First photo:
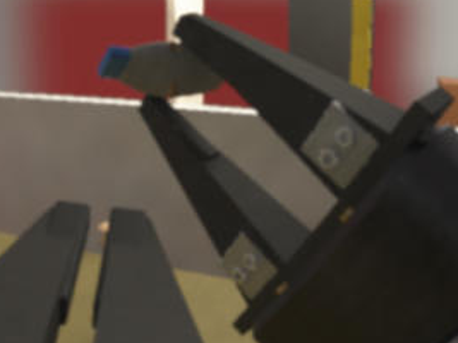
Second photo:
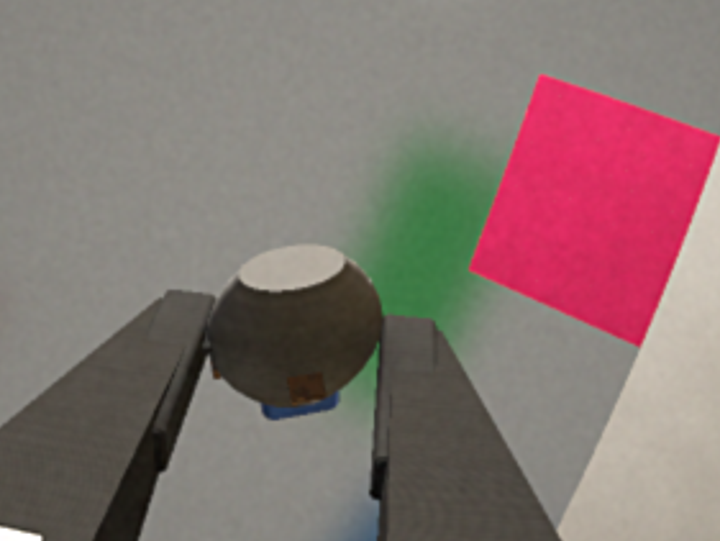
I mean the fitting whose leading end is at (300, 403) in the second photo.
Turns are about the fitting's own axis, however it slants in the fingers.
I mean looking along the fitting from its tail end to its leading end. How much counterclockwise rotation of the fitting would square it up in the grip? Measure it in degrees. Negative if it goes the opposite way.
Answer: -18
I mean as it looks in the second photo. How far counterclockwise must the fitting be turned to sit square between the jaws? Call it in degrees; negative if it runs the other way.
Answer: -18
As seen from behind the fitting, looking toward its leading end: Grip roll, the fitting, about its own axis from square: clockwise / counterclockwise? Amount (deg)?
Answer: counterclockwise, 18 degrees
